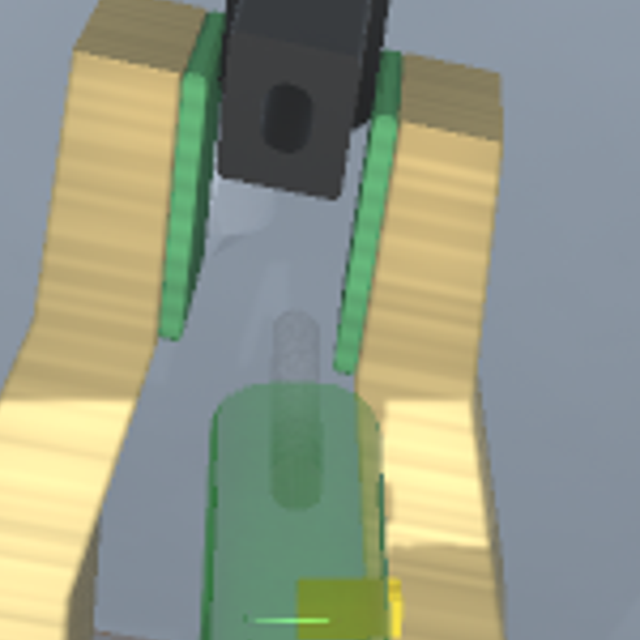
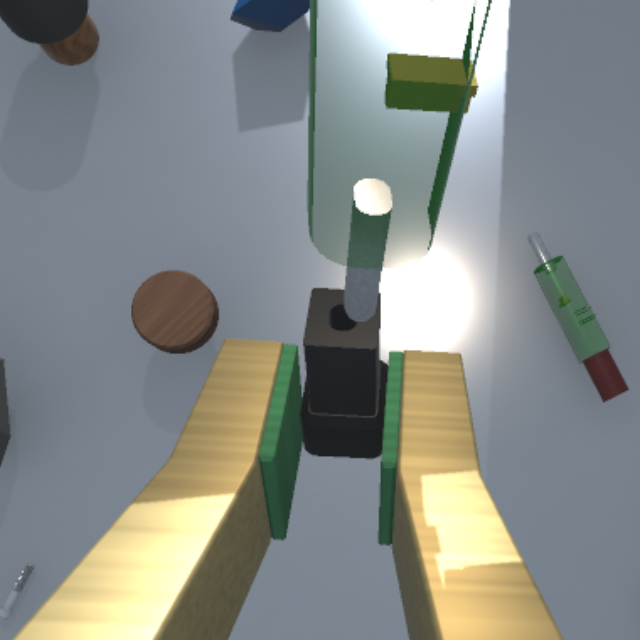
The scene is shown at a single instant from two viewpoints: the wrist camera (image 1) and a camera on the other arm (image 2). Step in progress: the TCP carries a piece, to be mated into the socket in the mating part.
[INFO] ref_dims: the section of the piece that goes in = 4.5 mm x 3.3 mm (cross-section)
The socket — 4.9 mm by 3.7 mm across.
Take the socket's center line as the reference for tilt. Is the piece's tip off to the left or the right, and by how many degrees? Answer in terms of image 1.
The left, 6°
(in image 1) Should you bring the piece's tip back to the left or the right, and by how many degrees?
The right, 6°
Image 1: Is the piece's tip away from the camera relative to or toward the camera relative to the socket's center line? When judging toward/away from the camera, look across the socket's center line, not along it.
away
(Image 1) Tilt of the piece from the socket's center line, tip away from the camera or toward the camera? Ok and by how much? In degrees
toward, 7°
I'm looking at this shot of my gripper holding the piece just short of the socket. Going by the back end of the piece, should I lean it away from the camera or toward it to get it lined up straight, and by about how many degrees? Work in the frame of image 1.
Toward the camera, 7°
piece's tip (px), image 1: (296, 330)
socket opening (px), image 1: (287, 118)
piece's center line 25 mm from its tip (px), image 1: (296, 578)
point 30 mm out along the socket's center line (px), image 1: (245, 333)
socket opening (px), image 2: (343, 317)
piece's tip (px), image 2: (358, 308)
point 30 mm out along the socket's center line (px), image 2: (335, 94)
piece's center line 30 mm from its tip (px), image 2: (391, 50)
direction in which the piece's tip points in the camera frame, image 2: [-0.17, 0.48, 0.86]
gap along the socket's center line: 11.3 mm
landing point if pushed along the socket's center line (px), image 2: (359, 375)
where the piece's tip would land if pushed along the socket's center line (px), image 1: (308, 254)
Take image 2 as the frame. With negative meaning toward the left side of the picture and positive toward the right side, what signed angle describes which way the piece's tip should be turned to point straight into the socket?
+5°
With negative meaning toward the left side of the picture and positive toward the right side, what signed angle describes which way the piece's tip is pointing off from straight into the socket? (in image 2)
-5°
